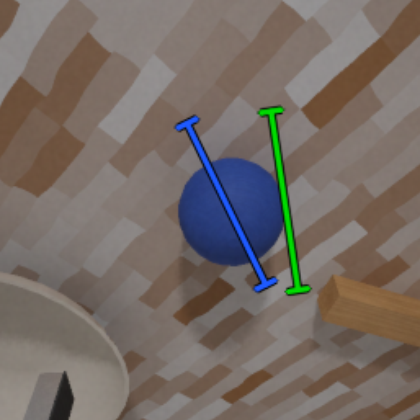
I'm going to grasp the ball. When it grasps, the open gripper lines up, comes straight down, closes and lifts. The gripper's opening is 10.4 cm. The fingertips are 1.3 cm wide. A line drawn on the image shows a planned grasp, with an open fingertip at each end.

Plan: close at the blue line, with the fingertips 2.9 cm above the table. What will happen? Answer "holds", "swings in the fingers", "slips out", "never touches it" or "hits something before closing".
holds
